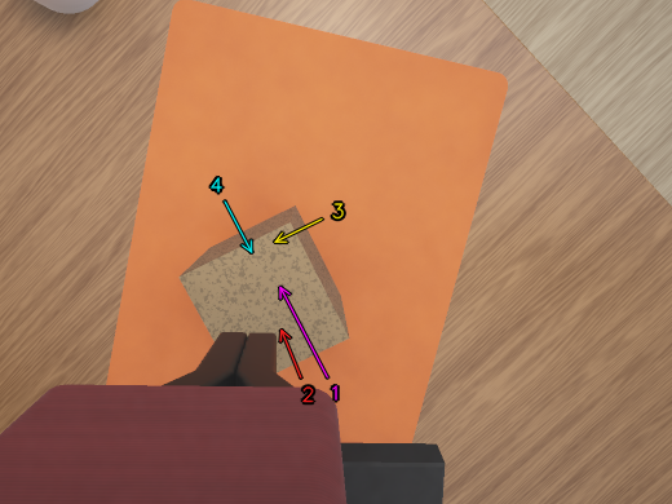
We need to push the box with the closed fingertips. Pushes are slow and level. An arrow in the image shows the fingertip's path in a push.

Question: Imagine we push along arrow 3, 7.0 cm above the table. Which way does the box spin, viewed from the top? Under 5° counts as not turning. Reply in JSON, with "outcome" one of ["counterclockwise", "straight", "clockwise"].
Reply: {"outcome": "counterclockwise"}
